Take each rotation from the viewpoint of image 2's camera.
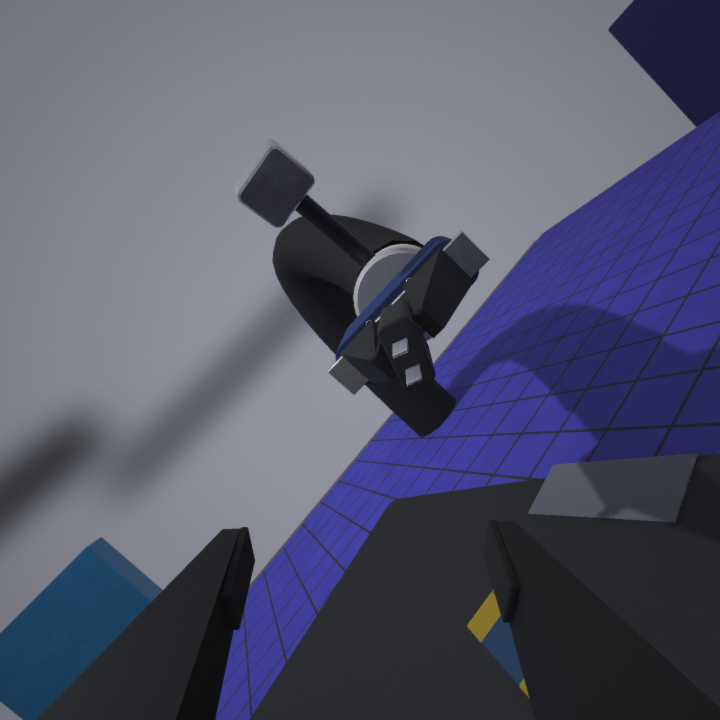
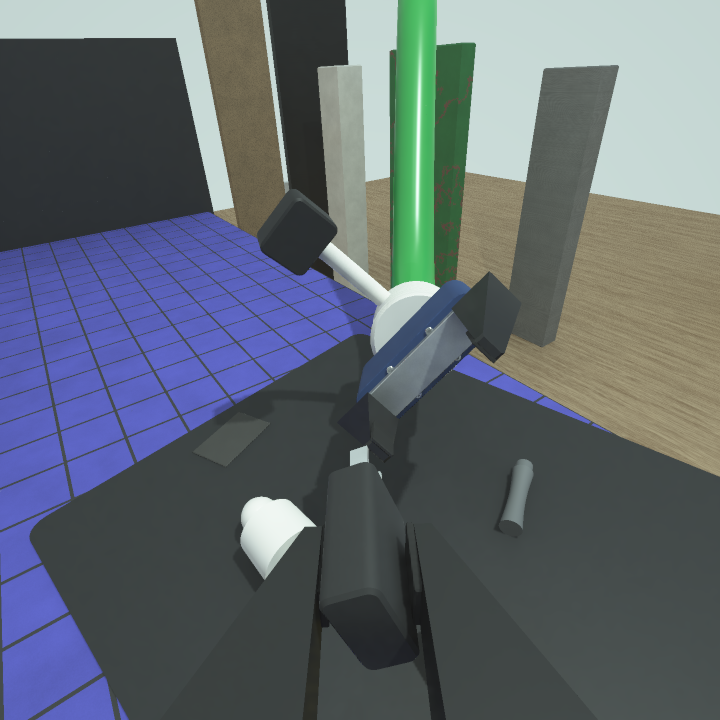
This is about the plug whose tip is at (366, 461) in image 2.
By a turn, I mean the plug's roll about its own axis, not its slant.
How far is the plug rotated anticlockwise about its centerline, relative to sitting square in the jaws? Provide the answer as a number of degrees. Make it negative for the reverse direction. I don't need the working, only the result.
21
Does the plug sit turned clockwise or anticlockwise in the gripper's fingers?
anticlockwise
